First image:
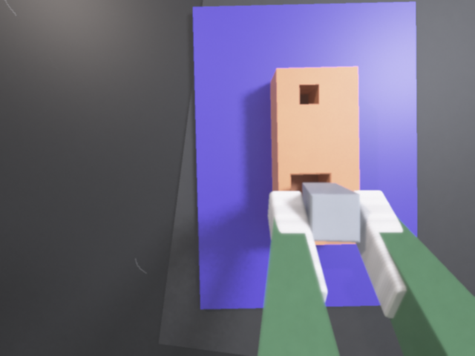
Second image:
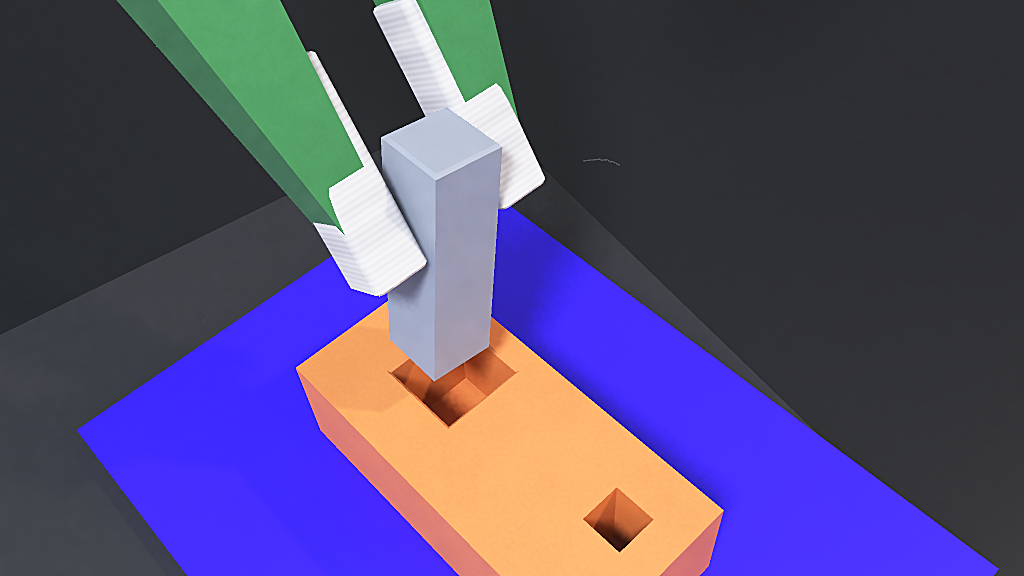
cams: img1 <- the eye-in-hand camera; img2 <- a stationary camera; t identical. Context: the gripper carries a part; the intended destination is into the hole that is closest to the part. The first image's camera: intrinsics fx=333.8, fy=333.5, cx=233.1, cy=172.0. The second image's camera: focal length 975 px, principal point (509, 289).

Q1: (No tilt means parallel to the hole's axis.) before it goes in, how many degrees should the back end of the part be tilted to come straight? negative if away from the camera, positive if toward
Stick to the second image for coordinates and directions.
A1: +5°

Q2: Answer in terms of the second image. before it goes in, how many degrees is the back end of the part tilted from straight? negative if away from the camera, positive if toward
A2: -5°

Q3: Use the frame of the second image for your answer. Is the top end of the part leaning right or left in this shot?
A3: Right.

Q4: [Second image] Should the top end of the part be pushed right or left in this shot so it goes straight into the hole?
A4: Left.

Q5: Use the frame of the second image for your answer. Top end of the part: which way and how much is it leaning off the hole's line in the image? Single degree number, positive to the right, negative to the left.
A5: 7°

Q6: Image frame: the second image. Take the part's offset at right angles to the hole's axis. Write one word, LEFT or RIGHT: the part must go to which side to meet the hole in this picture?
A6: RIGHT
